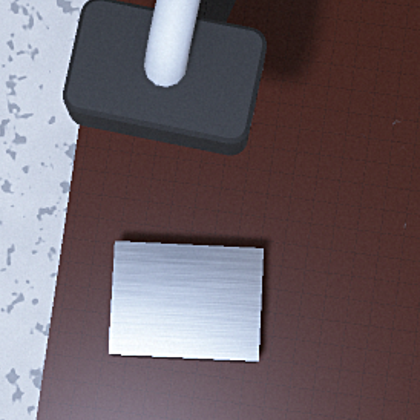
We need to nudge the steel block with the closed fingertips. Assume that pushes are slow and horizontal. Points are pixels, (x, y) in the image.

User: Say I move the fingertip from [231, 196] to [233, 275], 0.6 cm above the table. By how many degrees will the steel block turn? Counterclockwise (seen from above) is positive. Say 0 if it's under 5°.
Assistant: -13
